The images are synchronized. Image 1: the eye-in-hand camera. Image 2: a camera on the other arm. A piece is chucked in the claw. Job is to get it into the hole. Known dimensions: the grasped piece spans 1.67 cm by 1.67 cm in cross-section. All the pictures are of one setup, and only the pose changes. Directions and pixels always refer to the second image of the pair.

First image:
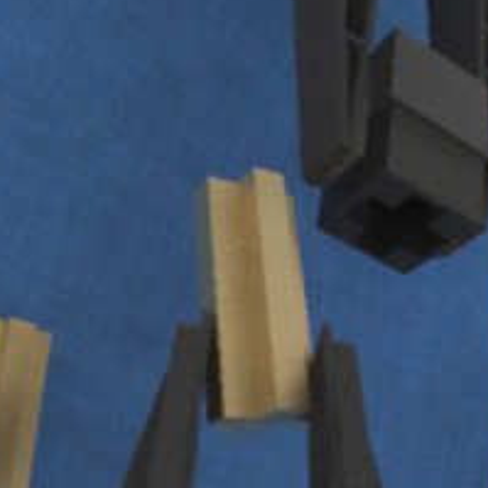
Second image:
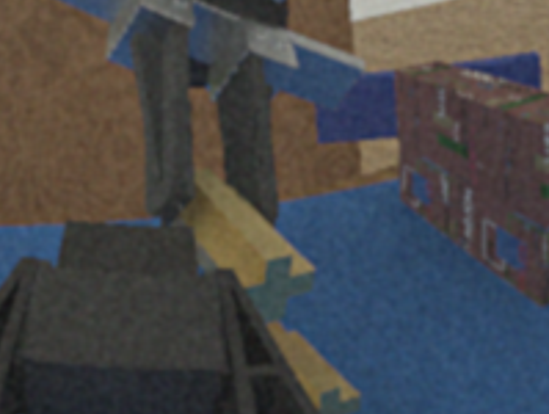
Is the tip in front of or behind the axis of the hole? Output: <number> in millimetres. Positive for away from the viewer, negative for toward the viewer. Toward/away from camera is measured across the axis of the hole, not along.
11.8
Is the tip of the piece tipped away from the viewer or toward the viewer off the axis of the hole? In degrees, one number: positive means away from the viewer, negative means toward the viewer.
2
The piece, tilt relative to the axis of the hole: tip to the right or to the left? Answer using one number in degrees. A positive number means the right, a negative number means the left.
19
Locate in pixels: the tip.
(275, 290)

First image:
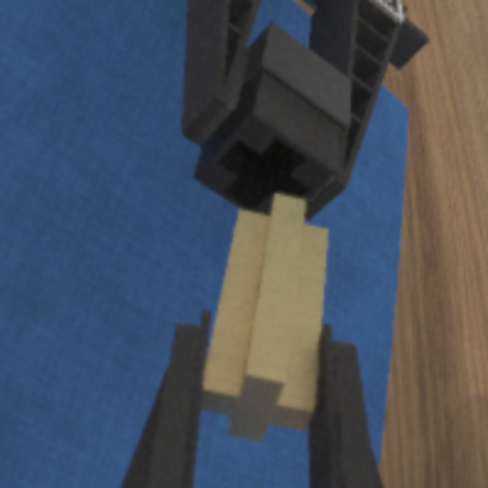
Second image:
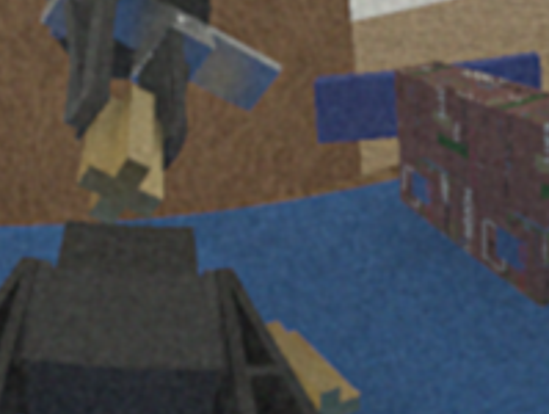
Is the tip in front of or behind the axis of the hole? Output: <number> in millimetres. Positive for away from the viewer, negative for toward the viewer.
-5.7
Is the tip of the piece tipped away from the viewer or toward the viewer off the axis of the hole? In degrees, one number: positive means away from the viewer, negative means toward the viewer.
0
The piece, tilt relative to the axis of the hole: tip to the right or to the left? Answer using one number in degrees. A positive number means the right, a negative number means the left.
0
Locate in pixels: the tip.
(119, 192)

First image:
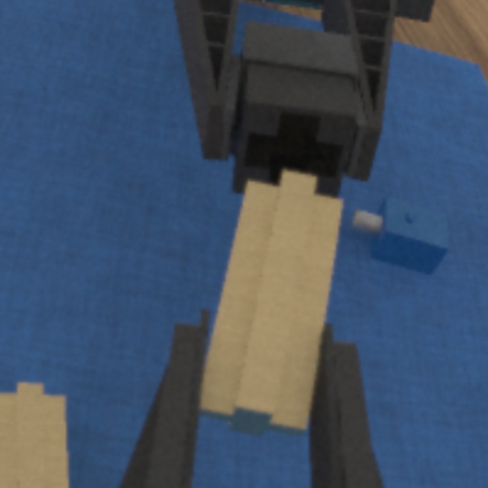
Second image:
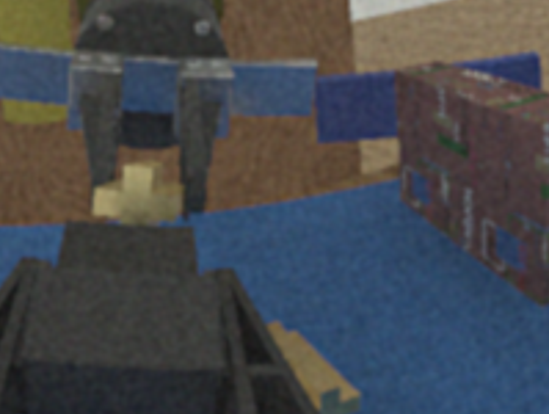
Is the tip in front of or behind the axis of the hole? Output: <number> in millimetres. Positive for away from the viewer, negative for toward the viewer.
-3.0
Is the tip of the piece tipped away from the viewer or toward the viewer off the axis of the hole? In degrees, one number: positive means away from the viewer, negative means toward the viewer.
-26
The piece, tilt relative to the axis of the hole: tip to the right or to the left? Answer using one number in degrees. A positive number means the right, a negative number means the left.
-6
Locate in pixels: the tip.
(134, 205)

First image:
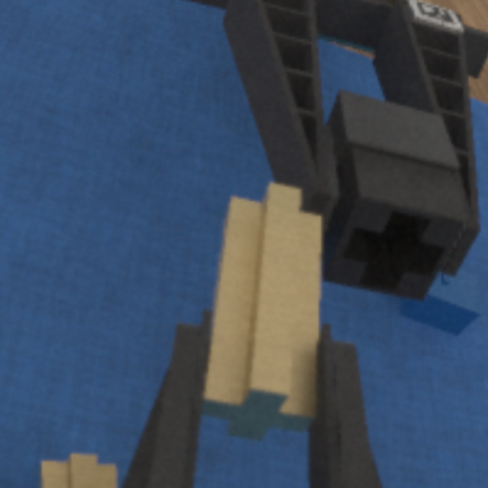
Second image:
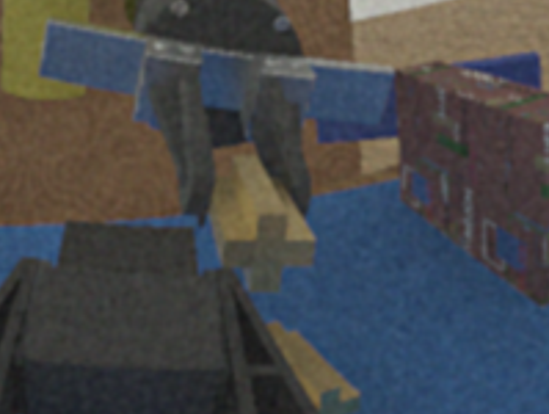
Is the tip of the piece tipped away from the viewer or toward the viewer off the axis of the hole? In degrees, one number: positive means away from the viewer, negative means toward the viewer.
-11
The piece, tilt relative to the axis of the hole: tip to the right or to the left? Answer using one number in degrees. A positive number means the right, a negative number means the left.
1
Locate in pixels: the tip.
(269, 254)
